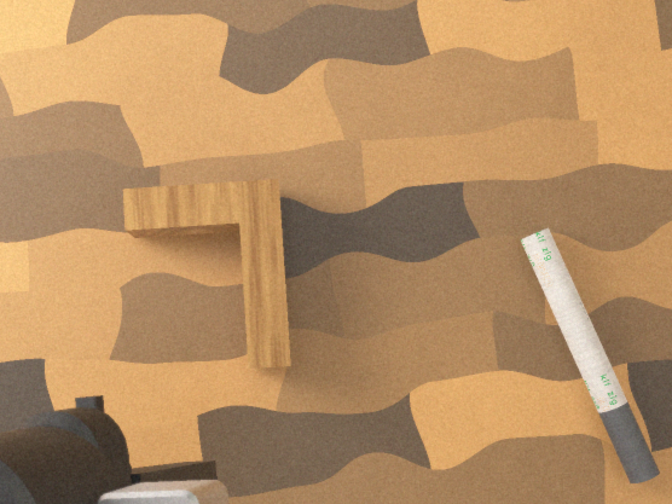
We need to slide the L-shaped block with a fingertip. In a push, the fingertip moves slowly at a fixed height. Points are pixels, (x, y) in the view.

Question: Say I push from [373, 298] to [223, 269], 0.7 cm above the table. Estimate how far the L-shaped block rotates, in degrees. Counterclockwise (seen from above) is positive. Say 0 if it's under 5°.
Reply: -19
